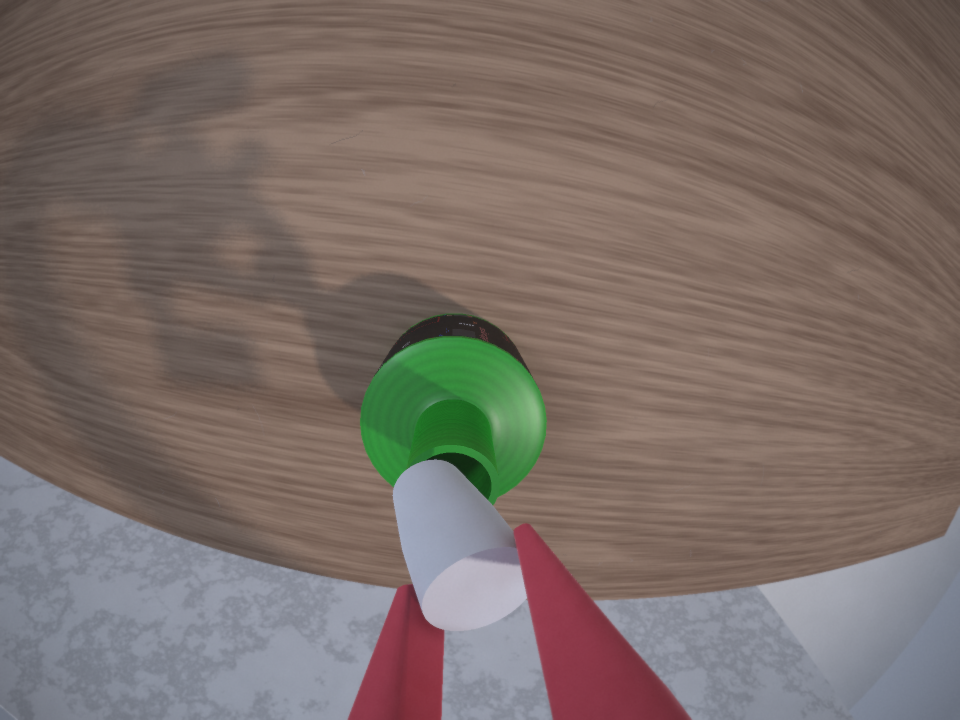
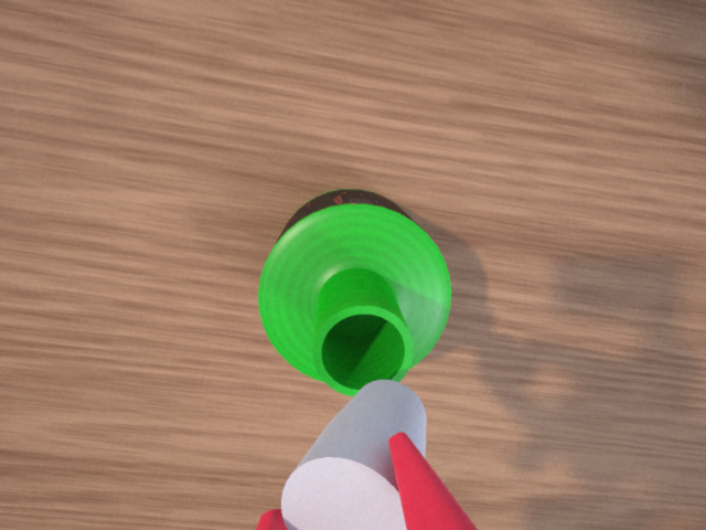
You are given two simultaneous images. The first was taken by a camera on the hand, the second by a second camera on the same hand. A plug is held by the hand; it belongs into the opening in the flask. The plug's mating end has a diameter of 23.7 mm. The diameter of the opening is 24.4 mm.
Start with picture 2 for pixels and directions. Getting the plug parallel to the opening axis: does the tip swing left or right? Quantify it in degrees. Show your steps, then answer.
Tip at [388, 414]
30 mm back along its center line: [355, 494]
If it were straight, that would be at [408, 510]
The difference has a component of 49.4 px left
At about 5.18 px/mm, that's 49.4 / 5.18 = 9.5 mm
Its rear end leans asin(9.5 / 30) = 18° that way, so its tip points right
=> left, 18°
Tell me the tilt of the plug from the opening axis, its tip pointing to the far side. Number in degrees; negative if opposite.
8
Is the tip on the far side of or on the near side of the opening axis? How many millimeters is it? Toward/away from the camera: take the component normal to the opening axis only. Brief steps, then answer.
Picture 2: tip at [388, 414], opening at [363, 352]
Picture 1: tip at [428, 490], opening at [451, 487]
Let g be the gap along the axis, d the offset away from picture 2's camera, and s the offset to the right in picture 2
s ≈ 3.9 mm
In picture 2 it looks 16.4 mm out along the axis: 0.47 g + 0.88 d - 0.03 s = 16.4
In picture 1 it looks 1.1 mm out along the axis: 0.54 g - 0.82 d + 0.18 s = 1.1
Solving: g = 16.1 mm, d = 10.1 mm
=> far side, 10.1 mm
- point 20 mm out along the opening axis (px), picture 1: [450, 526]
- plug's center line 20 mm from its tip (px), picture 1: [454, 540]
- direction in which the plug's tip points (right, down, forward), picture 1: [-0.38, -0.32, 0.87]
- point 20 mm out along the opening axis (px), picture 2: [368, 391]
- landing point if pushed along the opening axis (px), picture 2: [381, 380]
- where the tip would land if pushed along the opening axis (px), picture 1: [432, 461]
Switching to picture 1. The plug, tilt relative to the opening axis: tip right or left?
left
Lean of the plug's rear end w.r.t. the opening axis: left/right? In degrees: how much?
right, 20°
